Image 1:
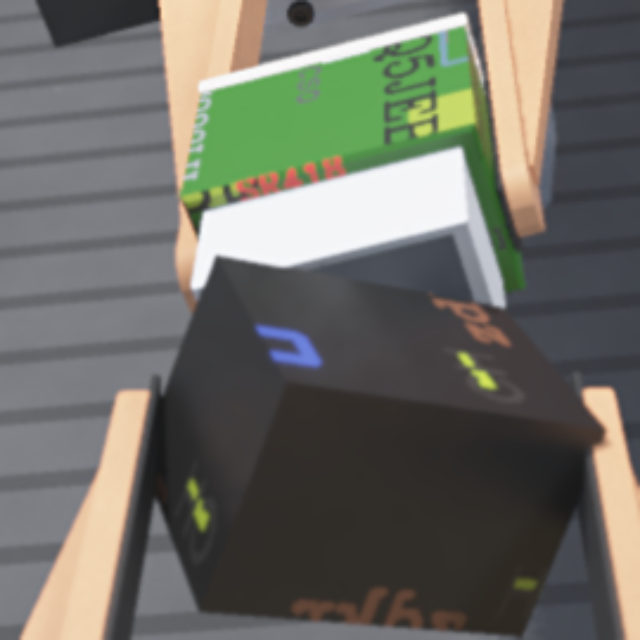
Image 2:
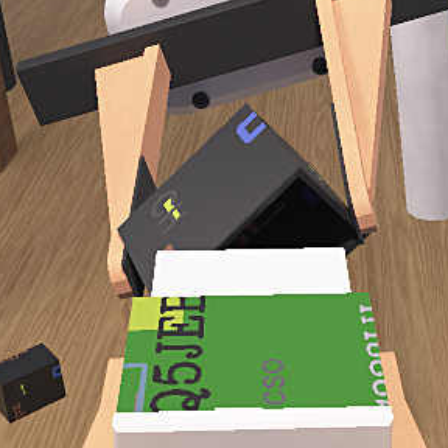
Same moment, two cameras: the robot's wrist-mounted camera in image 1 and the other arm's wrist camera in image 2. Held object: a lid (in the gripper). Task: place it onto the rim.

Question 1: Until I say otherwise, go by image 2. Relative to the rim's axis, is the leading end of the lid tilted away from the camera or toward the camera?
Away
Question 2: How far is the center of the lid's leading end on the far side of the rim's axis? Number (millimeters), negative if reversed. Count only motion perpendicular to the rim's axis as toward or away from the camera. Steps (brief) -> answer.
Image 2: leading end at (267, 269), rim at (251, 297)
Image 1: leading end at (326, 377), rim at (354, 325)
Let g be the gap along the axis, d the offset away from image 2's camera, and s the offset to the right in image 2
s ≈ 2.8 mm
In image 2 it looks 4.7 mm out along the axis: 0.6 g - 0.8 d + 0.01 s = 4.7
In image 1 it looks 5.2 mm out along the axis: 0.61 g + 0.76 d + 0.23 s = 5.2
Solving: g = 7.6 mm, d = -0.1 mm
So: -0.1
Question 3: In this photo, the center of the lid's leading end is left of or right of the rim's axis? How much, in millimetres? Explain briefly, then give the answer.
Leading end at (267, 269), rim at (251, 297)
Gap along the axis ≈ 7.6 mm
Pushed straight on, it lands at (268, 296)
Its miss has a component of 16.8 px right
Scale that way ≈ 6.05 px/mm
Offset = 16.8 / 6.05 = 2.8 mm
So: Right, 2.8 mm
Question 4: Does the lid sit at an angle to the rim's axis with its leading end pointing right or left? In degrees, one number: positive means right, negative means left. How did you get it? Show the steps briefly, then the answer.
Leading end at (267, 269)
20 mm back along its center line: (226, 209)
If it were straight, that would be at (264, 206)
The difference has a component of 38.4 px left
At about 5.32 px/mm, that's 38.4 / 5.32 = 7.2 mm
Its back end leans asin(7.2 / 20) = 21° that way, so its leading end points right
So: 21
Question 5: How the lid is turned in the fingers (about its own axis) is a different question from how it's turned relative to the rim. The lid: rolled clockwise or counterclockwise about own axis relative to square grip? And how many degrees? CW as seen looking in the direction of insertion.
Clockwise, 21°
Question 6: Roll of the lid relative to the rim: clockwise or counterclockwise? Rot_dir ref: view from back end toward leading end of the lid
Clockwise
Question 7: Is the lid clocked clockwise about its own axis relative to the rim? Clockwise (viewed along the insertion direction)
Yes
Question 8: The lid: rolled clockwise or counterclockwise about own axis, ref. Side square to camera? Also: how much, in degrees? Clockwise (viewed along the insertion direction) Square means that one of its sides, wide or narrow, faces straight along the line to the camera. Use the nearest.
Clockwise, 12°
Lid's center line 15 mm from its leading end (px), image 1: (376, 458)
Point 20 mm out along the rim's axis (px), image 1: (351, 457)
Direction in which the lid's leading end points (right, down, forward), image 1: [-0.38, -0.27, 0.88]
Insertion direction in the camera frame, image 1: [-0.04, -0.41, 0.91]
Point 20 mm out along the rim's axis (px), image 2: (250, 230)
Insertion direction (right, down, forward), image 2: [0.03, 0.42, -0.91]
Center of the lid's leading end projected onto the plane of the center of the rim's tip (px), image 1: (328, 330)
